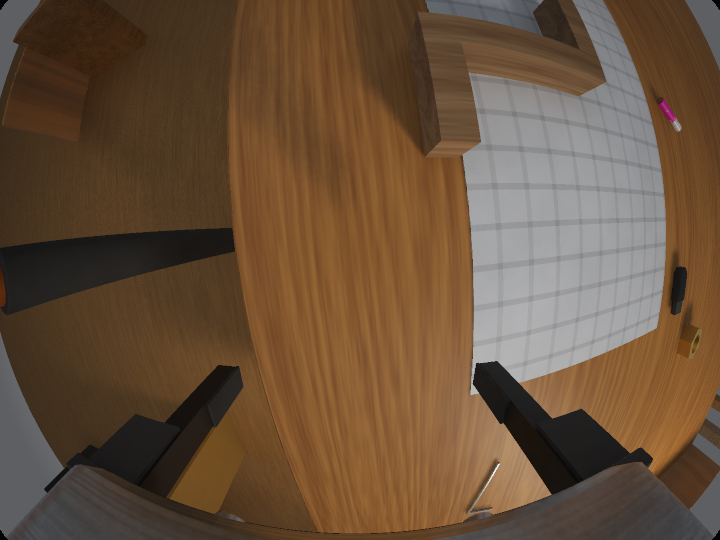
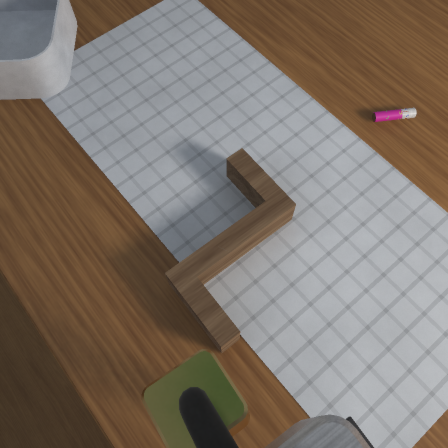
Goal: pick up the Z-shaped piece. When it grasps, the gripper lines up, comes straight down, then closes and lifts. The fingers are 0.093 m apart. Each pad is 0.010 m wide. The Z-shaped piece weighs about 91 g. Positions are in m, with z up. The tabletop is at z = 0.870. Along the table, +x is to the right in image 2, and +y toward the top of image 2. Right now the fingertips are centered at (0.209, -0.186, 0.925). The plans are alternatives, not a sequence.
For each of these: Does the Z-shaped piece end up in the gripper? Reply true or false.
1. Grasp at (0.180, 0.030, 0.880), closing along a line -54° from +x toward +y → true
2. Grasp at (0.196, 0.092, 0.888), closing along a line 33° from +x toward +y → true
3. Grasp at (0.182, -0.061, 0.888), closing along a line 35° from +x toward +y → true
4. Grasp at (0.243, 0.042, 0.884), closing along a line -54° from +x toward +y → false
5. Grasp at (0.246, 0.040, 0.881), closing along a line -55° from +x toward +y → false
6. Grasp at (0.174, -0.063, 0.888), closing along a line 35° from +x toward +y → true
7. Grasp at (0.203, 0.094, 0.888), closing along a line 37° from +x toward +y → true
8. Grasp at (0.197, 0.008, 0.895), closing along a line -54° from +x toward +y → true
